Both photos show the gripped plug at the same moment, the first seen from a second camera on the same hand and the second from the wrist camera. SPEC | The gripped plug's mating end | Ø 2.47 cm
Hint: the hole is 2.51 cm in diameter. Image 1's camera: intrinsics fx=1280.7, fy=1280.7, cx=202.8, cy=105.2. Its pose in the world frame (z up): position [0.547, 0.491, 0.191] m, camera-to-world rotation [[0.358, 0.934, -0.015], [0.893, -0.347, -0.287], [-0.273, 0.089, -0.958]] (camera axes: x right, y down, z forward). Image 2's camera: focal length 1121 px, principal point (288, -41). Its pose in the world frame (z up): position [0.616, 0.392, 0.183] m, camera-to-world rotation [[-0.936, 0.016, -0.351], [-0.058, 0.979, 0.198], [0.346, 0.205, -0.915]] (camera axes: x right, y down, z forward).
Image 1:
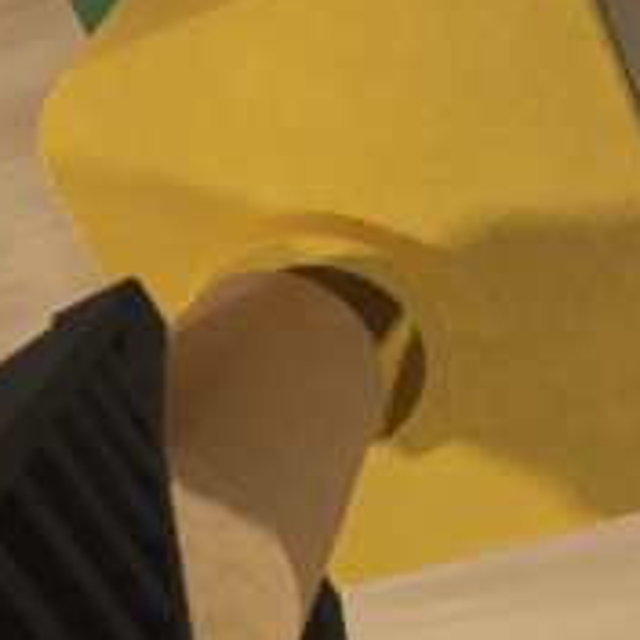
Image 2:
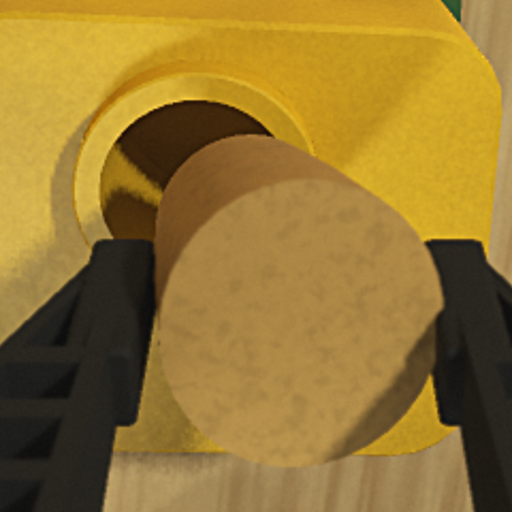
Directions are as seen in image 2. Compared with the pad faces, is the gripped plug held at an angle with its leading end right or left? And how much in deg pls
left, 11°

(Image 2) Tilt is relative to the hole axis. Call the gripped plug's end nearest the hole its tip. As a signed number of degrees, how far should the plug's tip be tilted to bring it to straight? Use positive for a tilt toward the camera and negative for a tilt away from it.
+11°

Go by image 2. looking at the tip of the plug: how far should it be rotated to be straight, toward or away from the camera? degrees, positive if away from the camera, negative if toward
-11°

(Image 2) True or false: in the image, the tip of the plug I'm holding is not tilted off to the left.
False

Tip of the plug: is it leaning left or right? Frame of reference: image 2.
Left.

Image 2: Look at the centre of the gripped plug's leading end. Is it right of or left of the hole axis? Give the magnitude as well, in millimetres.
right, 7 mm

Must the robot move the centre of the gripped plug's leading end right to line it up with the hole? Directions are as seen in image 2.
no
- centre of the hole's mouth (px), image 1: (314, 363)
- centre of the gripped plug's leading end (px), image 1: (279, 367)
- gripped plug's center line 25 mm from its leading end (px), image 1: (189, 508)
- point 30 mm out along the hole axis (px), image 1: (289, 543)
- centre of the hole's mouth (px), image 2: (196, 192)
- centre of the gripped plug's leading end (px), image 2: (248, 226)
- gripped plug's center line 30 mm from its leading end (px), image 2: (295, 307)
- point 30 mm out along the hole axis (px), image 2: (187, 309)
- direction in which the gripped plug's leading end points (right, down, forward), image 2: [-0.18, -0.02, 0.98]
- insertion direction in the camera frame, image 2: [-0.05, -0.20, 0.98]
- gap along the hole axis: 10 mm
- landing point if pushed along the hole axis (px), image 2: (246, 192)
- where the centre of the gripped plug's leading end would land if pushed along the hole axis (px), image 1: (288, 316)
